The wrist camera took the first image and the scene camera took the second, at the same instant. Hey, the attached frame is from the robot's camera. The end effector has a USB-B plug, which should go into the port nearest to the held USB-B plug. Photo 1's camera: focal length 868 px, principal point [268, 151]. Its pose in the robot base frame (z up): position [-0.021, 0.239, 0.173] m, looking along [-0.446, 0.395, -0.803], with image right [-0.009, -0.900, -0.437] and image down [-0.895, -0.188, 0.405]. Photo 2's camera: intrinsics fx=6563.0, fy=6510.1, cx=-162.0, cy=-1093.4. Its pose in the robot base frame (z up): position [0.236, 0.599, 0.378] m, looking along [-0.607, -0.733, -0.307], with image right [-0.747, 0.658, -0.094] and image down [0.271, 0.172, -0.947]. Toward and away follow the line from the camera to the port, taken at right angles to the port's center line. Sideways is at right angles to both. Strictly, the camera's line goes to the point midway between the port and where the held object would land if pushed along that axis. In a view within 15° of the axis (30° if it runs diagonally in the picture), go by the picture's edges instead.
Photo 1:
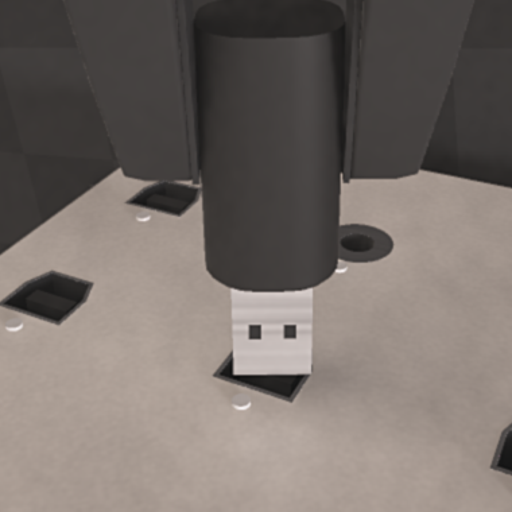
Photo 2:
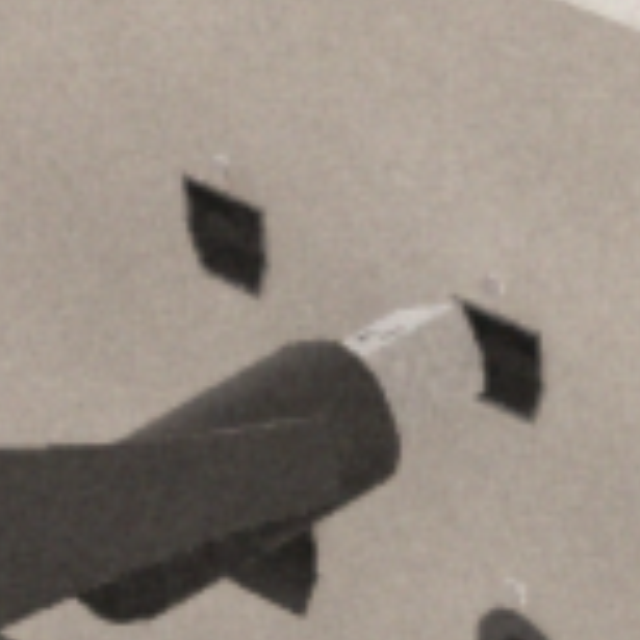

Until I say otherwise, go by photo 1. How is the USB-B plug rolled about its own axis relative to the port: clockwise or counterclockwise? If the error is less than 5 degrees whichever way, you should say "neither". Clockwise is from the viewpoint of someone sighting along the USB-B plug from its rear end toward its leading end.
Counterclockwise
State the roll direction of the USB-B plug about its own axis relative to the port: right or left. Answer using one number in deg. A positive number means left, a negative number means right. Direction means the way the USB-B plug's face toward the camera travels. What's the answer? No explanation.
-26
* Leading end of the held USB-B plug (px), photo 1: [272, 353]
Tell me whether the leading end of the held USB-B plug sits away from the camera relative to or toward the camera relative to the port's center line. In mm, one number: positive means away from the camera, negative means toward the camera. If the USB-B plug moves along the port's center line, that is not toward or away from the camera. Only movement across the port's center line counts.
-3
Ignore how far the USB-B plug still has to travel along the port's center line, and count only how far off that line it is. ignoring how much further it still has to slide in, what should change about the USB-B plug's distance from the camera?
make it farther
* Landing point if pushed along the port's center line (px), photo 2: [482, 327]
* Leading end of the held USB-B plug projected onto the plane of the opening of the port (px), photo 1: [272, 382]
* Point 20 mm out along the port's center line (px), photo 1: [267, 210]
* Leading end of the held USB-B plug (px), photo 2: [447, 348]
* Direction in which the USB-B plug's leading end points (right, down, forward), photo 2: [0.75, -0.27, 0.61]
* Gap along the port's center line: 4 mm
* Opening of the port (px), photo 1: [269, 364]
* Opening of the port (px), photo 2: [499, 362]
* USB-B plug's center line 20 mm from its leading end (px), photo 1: [271, 189]
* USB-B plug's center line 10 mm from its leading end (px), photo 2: [358, 400]
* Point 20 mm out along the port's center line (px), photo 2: [321, 466]
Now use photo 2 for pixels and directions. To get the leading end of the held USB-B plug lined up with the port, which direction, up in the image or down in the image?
Down
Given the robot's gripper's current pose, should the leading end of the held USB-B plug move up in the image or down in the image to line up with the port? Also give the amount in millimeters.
3 mm down
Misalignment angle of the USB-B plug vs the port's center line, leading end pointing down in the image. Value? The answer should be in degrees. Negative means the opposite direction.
0
